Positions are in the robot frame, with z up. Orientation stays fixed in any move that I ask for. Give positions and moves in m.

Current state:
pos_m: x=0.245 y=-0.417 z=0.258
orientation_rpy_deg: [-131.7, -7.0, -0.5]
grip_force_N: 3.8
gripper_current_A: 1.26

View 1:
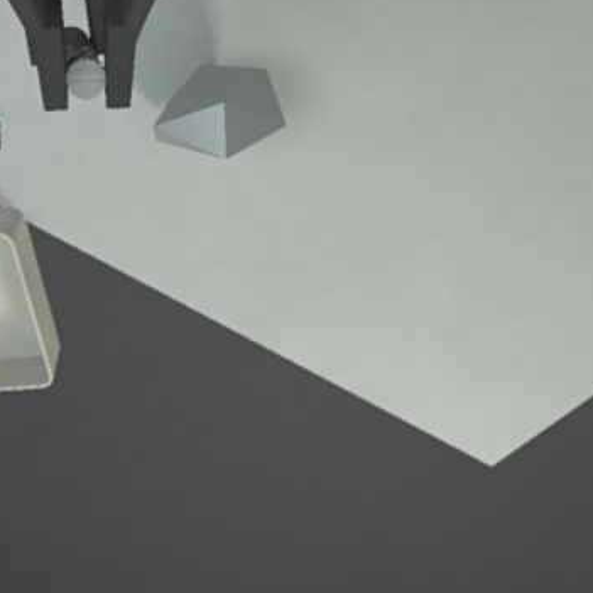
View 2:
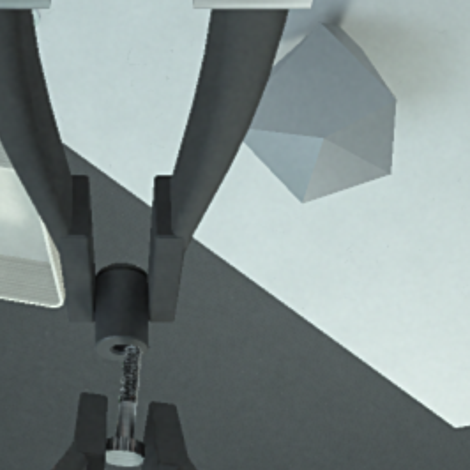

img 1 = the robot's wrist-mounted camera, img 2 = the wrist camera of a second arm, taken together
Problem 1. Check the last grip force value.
3.8 N
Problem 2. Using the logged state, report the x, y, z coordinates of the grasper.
x=0.245 y=-0.417 z=0.258
